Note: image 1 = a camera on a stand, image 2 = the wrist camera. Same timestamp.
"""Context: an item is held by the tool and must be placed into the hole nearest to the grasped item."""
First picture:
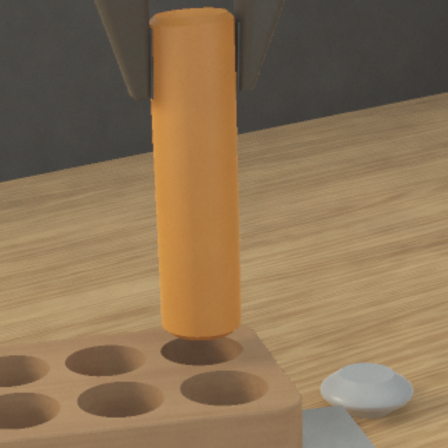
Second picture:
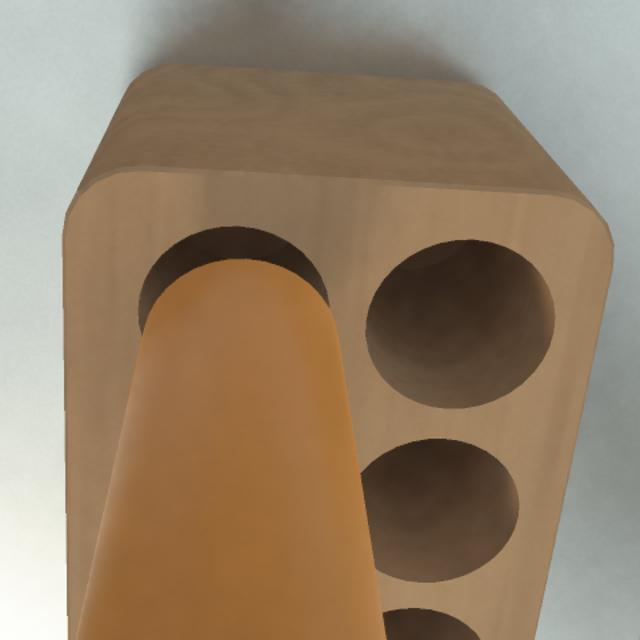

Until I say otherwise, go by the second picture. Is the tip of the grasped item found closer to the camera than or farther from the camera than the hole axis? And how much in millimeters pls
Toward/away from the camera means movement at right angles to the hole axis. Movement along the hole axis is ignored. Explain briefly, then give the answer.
The second picture: tip at (241, 342), hole at (234, 315)
The first picture: tip at (201, 328), hole at (201, 349)
Let g be the gap along the axis, d the offset away from the second picture's camera, and s the offset to the right in the second picture
s ≈ 1.1 mm
In the second picture it looks 3.6 mm out along the axis: 0.45 g + 0.89 d - 0.01 s = 3.6
In the first picture it looks 7.3 mm out along the axis: 0.93 g - 0.08 d - 0.37 s = 7.3
Solving: g = 8.3 mm, d = -0.1 mm
Final answer: 0.1 mm closer
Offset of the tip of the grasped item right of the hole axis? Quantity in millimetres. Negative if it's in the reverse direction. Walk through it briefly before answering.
Tip at (241, 342), hole at (234, 315)
Gap along the axis ≈ 8.4 mm
Pushed straight in, it lands at (242, 314)
Its miss has a component of 7.8 px right
Scale that way ≈ 6.94 px/mm
Offset = 7.8 / 6.94 = 1.1 mm
Final answer: 1.1
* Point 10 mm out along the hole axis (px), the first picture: (200, 322)
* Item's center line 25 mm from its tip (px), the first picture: (199, 257)
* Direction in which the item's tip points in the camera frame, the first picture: [0.09, 0.93, 0.35]
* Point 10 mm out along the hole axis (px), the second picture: (232, 348)
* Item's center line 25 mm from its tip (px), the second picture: (238, 445)
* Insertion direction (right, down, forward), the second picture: [-0.02, -0.38, 0.92]
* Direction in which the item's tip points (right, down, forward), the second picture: [-0.02, -0.38, 0.92]
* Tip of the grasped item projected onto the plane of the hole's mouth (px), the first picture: (202, 350)
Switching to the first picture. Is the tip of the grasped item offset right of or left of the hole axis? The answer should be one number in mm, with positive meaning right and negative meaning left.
0.4
